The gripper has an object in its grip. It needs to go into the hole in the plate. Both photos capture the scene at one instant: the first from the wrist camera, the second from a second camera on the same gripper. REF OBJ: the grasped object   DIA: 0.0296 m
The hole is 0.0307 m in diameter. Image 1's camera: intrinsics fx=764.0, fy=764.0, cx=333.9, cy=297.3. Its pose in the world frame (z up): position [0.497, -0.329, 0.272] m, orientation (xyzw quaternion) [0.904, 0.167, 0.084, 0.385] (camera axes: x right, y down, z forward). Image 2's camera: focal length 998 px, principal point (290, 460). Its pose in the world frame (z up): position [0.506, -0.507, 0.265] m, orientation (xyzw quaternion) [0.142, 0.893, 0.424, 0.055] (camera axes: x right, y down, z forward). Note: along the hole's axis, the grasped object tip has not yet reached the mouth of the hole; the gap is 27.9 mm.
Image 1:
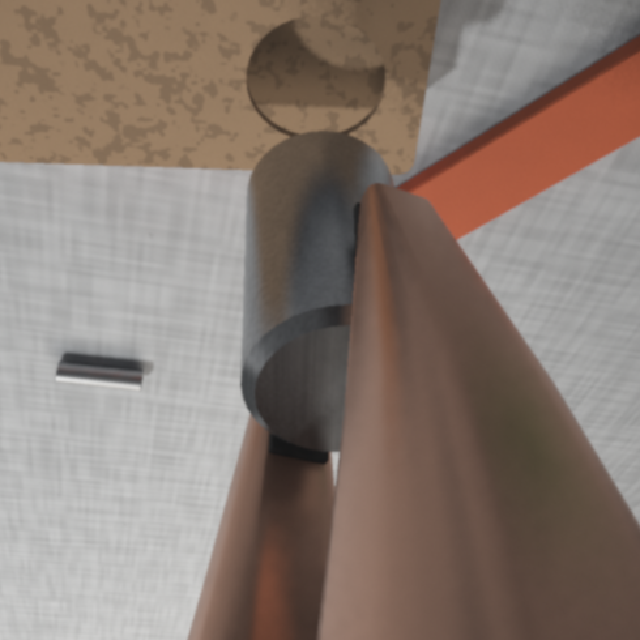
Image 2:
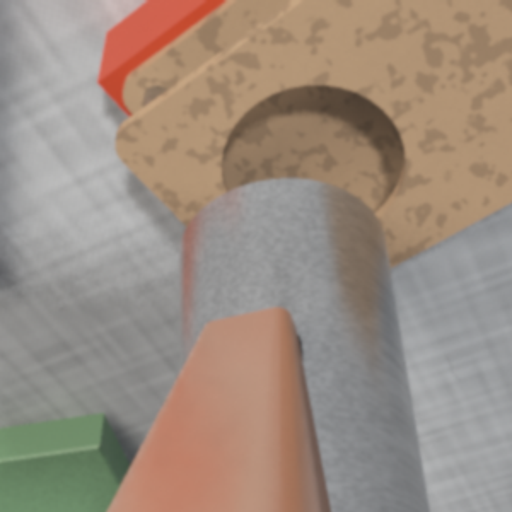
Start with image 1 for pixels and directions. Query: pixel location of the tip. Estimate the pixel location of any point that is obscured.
(320, 193)

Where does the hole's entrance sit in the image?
(316, 82)

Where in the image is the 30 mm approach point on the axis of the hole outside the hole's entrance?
(317, 165)

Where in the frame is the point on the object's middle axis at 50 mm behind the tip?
(340, 363)

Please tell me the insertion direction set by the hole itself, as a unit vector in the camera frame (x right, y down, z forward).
[-0.02, -0.72, 0.69]

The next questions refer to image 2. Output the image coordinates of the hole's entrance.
(313, 170)

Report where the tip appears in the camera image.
(281, 246)

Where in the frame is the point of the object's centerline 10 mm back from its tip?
(286, 300)

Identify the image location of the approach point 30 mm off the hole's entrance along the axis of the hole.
(321, 289)

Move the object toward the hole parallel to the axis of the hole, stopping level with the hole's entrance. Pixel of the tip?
(278, 136)

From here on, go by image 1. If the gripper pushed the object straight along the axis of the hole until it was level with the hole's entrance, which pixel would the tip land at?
(319, 116)

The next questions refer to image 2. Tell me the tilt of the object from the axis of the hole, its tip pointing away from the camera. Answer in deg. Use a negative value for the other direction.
-8.3

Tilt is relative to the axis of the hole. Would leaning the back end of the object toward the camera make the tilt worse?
No

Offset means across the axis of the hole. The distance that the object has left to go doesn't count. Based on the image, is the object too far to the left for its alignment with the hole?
Yes

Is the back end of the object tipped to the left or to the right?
right

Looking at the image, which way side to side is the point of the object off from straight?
Left

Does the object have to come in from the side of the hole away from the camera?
No
